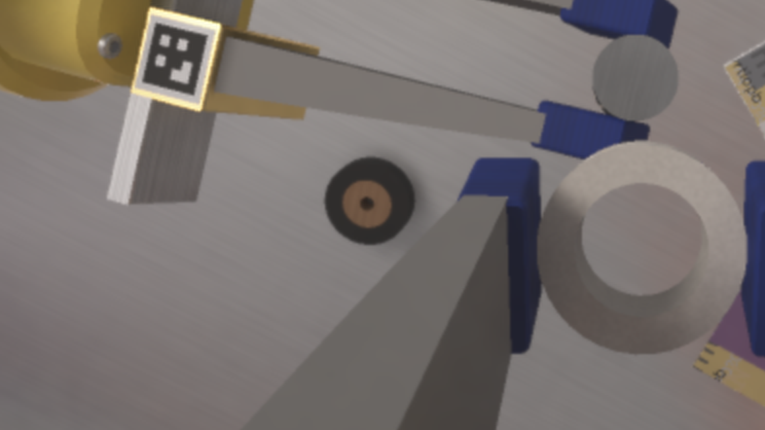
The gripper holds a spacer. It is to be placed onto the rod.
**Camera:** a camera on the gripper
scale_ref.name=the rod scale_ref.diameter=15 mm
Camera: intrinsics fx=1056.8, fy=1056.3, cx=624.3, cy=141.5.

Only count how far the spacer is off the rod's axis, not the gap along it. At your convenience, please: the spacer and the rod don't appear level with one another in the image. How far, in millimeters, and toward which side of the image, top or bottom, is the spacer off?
Toward the bottom, 24.2 mm

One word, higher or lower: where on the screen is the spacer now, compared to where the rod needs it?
lower

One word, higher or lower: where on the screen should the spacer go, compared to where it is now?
higher

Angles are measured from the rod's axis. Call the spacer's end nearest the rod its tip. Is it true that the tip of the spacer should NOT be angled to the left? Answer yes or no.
no

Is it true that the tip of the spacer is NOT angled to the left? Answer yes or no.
yes

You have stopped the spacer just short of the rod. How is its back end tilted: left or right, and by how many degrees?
Left, 2°
